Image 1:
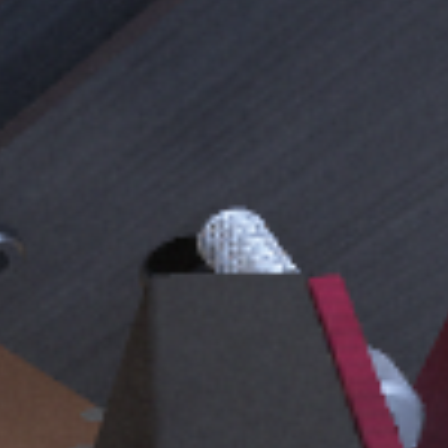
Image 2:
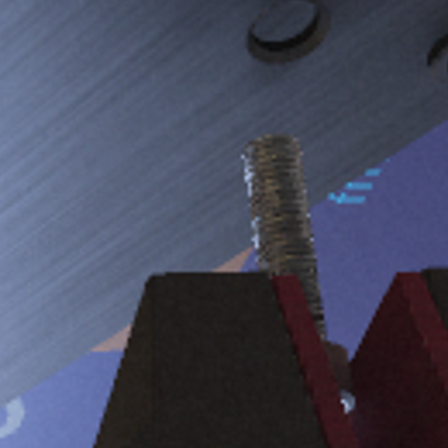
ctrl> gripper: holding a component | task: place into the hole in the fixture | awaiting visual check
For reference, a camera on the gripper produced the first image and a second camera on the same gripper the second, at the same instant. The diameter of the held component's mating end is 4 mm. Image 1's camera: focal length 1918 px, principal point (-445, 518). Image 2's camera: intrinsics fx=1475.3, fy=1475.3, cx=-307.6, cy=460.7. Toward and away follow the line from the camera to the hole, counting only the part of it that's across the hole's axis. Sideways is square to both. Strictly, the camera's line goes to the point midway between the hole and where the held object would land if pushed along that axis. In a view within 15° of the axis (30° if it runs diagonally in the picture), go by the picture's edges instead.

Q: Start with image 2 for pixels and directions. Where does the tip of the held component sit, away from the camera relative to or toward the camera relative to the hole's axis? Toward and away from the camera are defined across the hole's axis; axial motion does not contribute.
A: Away
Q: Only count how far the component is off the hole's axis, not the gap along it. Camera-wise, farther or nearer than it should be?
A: Farther
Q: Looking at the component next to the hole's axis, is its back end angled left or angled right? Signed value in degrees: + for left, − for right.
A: 9
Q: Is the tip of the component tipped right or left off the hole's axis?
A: Right
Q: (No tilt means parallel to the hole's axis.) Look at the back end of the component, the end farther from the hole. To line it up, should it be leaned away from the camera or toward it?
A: Toward it
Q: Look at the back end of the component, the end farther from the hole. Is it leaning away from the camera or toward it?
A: Away
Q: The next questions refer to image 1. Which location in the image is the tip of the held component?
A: (229, 236)
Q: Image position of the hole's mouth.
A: (183, 268)
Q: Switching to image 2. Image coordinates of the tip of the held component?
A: (271, 147)
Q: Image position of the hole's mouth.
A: (288, 31)
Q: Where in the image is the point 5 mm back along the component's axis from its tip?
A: (278, 206)
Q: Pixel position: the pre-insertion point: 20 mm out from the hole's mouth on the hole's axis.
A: (365, 235)
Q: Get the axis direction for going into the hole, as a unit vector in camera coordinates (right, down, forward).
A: [-0.01, -0.82, 0.58]
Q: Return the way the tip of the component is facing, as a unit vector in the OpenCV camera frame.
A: [0.03, -0.93, 0.37]
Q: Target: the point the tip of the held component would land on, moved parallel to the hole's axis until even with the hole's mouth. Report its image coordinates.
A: (257, 106)
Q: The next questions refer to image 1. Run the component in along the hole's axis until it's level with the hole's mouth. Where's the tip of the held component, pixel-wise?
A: (213, 187)
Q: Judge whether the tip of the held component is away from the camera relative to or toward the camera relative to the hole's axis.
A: Toward
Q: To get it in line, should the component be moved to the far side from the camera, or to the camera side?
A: To the far side from the camera, 6 mm.
